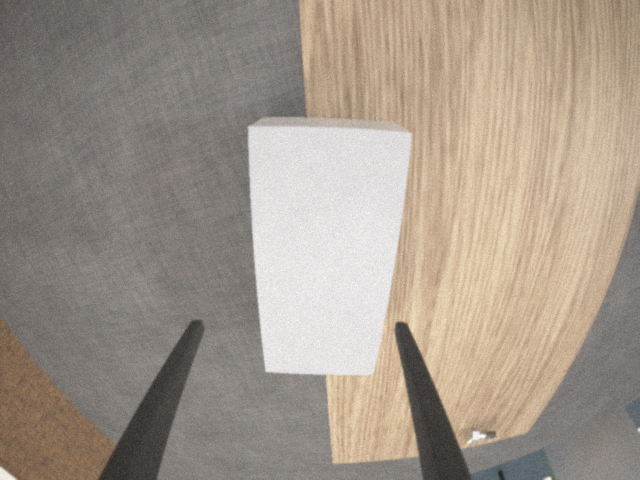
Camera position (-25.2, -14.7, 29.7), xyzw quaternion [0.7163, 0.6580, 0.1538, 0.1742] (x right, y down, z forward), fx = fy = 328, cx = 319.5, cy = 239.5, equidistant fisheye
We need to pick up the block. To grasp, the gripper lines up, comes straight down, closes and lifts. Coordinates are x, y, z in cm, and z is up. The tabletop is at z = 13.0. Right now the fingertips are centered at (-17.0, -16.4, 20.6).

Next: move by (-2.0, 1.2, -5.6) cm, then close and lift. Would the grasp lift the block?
Yes.

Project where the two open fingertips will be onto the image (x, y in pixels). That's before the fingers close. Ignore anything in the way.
(250, 217) and (398, 216)

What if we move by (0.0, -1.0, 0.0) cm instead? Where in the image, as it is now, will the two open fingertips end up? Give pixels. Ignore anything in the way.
(180, 324) and (367, 329)

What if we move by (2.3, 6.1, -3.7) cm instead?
(356, 305) and (489, 299)
